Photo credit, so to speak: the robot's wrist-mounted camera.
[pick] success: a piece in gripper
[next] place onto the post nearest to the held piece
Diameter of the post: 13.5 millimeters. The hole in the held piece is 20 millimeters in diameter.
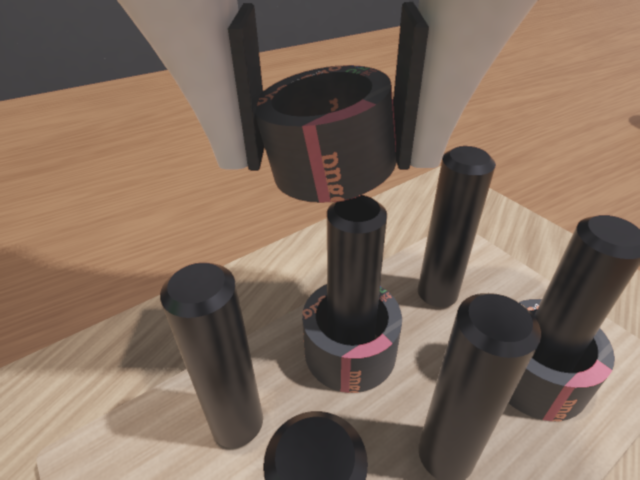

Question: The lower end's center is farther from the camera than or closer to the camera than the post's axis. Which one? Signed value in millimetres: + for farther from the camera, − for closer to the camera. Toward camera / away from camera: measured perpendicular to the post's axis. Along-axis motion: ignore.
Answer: 6.4

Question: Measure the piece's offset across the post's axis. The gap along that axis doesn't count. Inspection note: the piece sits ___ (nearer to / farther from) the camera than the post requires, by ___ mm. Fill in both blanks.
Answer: Farther from, 6.4 mm

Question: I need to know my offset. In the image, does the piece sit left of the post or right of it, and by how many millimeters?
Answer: Left of it, 5.2 mm

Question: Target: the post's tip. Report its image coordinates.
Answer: (357, 207)

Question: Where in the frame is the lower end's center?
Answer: (334, 166)

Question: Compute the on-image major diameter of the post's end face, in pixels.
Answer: 46 px

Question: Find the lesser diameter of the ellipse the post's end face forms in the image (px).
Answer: 28 px

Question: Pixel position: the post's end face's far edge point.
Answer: (357, 194)

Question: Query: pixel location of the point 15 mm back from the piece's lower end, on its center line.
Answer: (322, 101)

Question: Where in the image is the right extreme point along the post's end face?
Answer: (380, 208)

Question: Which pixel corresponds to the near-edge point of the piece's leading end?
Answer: (332, 203)

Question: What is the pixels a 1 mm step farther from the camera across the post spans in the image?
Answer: 2.7

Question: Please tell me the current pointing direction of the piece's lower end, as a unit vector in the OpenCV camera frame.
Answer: [0.17, 0.75, 0.64]

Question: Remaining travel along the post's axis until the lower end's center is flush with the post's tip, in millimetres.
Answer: 6.5 mm

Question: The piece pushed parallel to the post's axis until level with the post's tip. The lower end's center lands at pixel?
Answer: (334, 190)

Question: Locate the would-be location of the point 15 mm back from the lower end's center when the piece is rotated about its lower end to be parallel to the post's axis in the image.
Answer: (334, 100)

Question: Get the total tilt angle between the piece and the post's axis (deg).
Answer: 9°
